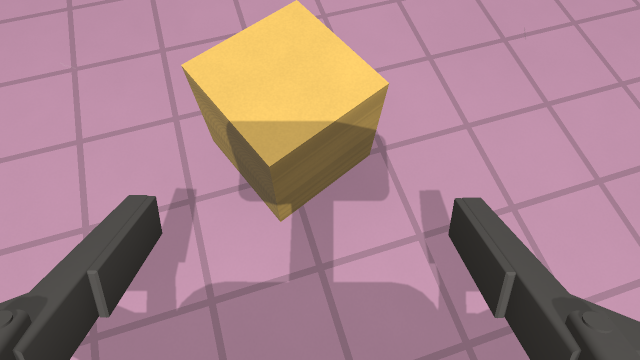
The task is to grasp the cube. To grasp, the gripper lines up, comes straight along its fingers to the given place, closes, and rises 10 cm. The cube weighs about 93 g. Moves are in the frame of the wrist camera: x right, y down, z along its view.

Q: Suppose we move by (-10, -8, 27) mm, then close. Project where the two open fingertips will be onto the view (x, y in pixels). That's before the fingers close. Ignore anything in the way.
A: (163, 185) and (399, 186)

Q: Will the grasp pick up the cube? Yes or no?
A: No
